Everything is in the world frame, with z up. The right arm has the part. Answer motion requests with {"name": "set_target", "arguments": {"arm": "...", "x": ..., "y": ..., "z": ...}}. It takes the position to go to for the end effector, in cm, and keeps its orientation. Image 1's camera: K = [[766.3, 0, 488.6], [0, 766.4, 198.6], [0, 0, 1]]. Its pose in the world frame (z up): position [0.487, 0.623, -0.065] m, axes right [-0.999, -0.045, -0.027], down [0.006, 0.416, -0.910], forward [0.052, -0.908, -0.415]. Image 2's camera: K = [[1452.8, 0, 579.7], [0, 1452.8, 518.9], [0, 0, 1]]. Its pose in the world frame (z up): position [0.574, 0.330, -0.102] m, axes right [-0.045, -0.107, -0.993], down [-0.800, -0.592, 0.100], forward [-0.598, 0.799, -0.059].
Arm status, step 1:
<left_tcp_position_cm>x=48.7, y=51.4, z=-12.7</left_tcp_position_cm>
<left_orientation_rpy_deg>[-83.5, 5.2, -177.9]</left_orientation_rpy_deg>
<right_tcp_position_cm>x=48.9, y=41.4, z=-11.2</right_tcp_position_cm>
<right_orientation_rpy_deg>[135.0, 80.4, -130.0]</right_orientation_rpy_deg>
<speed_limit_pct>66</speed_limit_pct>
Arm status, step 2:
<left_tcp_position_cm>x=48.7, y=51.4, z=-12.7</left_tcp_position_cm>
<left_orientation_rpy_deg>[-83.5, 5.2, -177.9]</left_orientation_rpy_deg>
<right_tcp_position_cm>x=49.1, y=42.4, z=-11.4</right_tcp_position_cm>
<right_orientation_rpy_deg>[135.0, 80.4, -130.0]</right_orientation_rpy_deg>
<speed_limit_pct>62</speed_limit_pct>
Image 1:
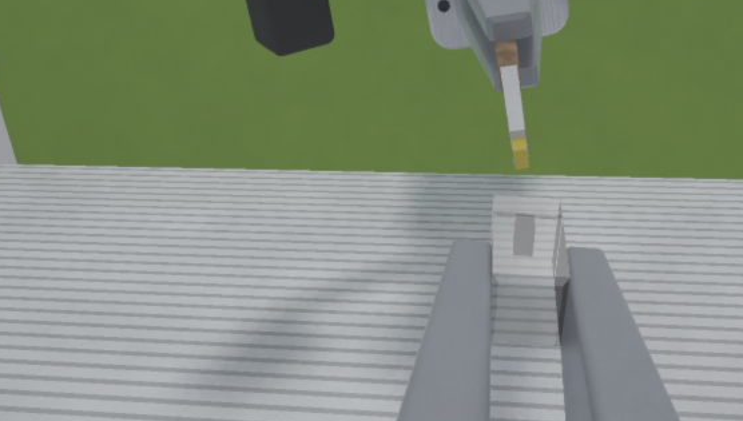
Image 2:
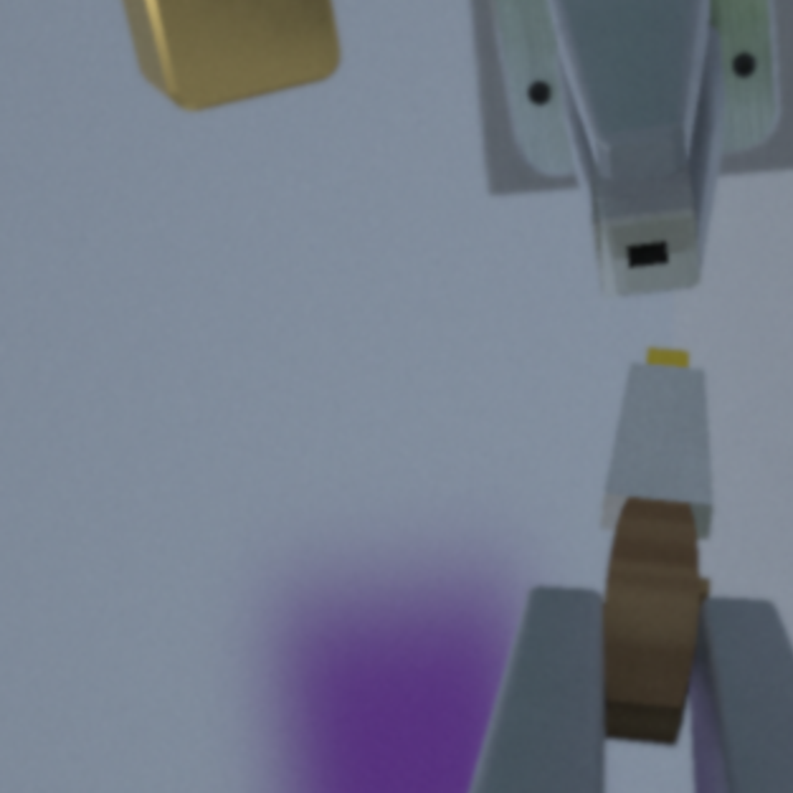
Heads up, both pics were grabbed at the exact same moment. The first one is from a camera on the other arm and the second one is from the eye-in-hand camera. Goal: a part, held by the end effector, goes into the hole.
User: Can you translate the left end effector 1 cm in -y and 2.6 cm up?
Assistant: {"name": "set_target", "arguments": {"arm": "left", "x": 48.7, "y": 50.4, "z": -10.1}}
